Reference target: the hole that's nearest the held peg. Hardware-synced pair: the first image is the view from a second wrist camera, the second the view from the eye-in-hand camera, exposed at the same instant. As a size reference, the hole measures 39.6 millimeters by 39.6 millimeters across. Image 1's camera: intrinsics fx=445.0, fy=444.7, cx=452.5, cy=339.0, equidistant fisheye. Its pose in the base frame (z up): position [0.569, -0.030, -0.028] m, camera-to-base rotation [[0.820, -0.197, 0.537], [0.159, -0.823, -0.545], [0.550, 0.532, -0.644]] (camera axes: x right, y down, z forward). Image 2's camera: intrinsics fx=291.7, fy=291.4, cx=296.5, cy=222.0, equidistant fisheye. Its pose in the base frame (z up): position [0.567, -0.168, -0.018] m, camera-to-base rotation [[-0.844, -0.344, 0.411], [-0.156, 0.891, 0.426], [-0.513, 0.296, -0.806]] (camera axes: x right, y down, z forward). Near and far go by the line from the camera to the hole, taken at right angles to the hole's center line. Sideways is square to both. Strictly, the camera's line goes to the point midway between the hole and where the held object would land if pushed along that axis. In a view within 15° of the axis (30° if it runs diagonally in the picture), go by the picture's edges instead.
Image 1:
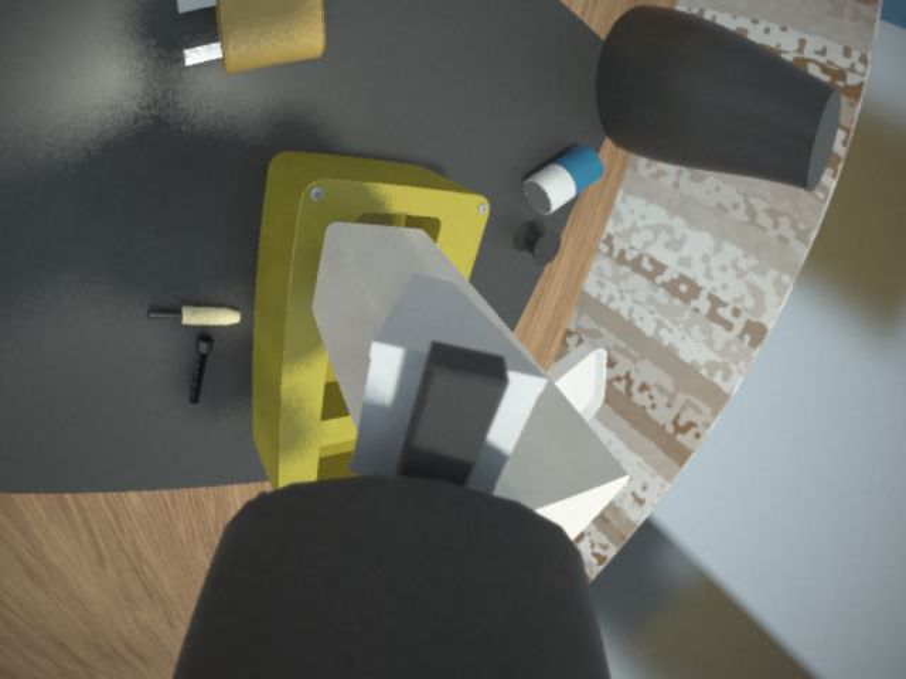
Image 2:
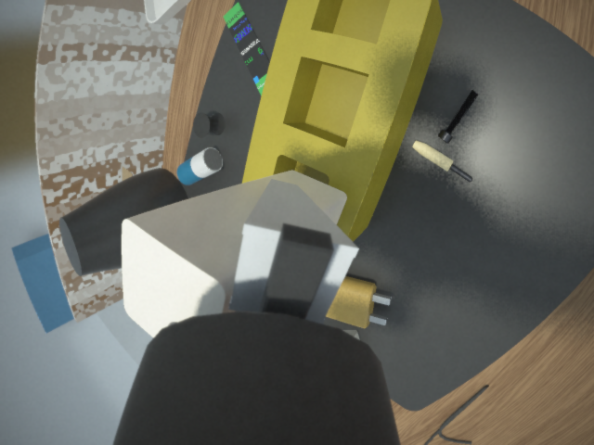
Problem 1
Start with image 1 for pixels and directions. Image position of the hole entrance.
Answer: (392, 259)
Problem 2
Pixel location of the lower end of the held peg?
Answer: (368, 272)
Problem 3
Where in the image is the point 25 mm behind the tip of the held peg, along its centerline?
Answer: (390, 310)
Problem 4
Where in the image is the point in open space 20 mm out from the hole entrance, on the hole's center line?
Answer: (416, 280)
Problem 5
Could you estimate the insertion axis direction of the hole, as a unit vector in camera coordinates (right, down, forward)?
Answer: [-0.55, -0.53, 0.64]
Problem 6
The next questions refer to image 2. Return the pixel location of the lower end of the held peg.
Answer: (307, 210)
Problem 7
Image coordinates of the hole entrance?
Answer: (295, 191)
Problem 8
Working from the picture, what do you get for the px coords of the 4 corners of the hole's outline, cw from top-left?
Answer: (278, 152), (331, 176), (312, 231), (265, 205)
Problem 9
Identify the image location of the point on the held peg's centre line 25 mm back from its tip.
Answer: (290, 221)
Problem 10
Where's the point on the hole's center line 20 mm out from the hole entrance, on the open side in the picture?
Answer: (278, 199)
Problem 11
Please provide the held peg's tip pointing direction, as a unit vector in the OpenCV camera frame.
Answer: [0.39, -0.27, 0.88]
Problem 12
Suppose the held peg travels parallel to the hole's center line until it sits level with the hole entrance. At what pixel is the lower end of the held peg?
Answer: (318, 204)
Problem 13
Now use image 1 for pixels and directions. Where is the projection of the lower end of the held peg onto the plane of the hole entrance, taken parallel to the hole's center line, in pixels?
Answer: (354, 257)
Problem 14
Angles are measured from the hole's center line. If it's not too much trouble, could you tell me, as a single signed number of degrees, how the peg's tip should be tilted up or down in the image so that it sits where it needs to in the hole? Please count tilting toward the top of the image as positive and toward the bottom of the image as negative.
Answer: -8.2°
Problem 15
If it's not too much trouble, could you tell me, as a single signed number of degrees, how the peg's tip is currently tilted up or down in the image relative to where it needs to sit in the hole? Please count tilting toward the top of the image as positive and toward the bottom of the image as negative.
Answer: +8.2°
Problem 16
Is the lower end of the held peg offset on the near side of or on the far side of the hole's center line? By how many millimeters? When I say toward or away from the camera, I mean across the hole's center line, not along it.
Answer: 14.5 mm to the near side
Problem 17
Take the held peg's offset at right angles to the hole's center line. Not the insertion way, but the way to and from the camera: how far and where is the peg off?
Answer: 14.5 mm too close to the camera
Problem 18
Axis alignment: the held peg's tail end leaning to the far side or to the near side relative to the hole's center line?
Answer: Near side
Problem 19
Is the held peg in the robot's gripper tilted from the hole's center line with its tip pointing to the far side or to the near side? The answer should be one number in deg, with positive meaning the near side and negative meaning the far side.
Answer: -1.9
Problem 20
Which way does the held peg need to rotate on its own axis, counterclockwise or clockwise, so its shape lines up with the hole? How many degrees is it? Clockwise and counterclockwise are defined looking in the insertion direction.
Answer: 0.0°
